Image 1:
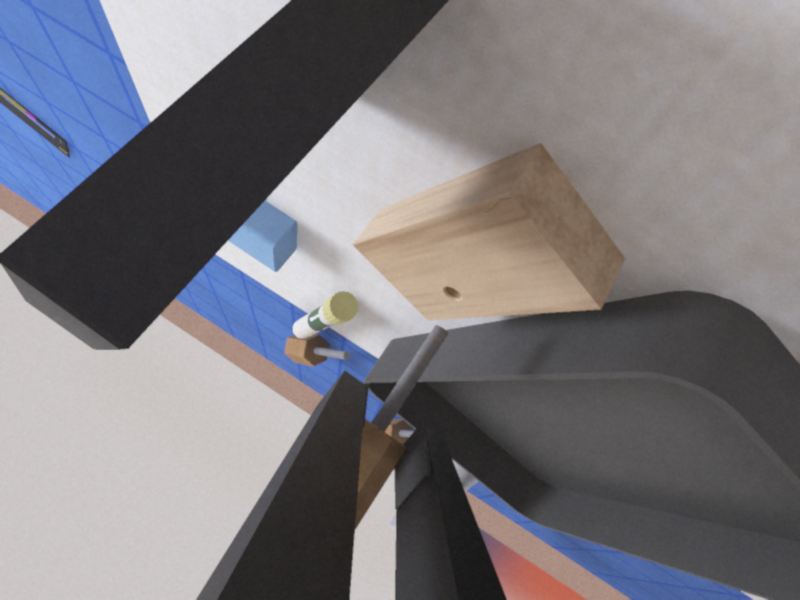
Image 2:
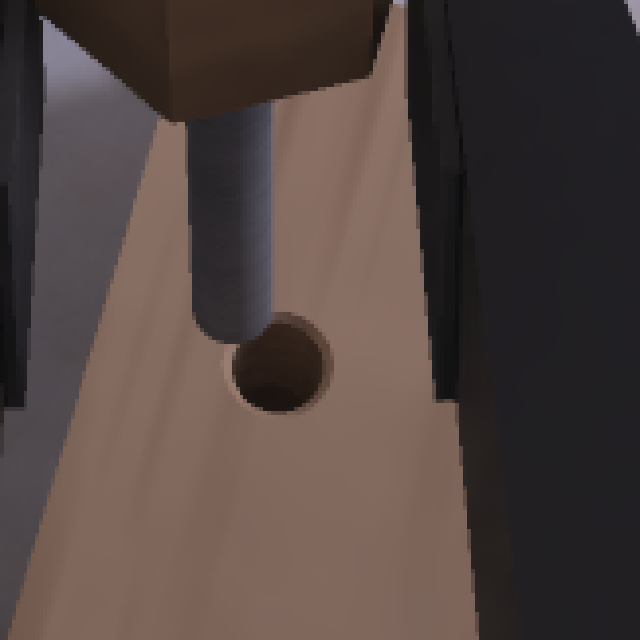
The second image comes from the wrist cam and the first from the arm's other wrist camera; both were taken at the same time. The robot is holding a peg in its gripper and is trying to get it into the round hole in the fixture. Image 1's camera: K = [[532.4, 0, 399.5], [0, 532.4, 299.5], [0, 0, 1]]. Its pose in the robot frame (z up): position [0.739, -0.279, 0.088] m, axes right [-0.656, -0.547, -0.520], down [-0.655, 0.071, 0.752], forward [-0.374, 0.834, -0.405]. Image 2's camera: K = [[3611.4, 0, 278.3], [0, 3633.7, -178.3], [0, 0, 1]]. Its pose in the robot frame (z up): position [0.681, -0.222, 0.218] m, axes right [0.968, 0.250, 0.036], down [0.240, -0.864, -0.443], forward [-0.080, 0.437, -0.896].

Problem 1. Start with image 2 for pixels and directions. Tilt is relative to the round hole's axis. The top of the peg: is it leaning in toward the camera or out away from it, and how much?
Out away from the camera, 11 degrees
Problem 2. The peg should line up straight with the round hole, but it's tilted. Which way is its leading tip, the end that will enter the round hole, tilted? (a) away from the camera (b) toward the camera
b
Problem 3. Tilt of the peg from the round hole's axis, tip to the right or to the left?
Right
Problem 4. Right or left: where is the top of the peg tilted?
left
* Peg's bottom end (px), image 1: (442, 329)
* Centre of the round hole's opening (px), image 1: (452, 294)
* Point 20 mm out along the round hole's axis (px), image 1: (417, 348)
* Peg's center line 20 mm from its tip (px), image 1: (403, 388)
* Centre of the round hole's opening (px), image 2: (278, 364)
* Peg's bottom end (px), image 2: (233, 308)
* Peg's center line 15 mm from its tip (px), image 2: (229, 161)
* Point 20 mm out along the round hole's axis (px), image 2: (291, 247)
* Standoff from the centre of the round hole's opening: 11.1 mm
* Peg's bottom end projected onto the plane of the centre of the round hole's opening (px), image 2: (228, 370)
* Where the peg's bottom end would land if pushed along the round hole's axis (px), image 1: (460, 299)
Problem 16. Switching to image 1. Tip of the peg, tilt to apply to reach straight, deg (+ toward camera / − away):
-12°
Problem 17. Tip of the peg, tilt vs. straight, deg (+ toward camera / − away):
12°
